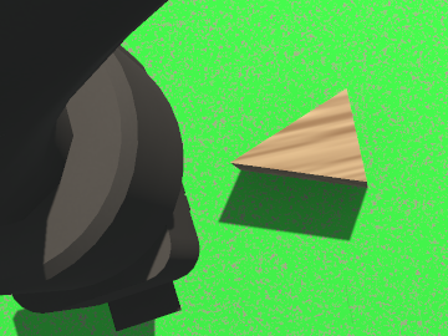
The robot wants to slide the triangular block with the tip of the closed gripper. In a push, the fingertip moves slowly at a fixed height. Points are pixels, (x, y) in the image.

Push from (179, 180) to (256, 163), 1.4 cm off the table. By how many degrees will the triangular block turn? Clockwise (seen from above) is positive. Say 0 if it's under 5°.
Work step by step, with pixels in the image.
In the image, it goes mostly right.
The center of mass is at (316, 148).
The push's line passes through the center of mass.
Pushing right, through the center of mass, slides it with almost no turn.
Answer: 0
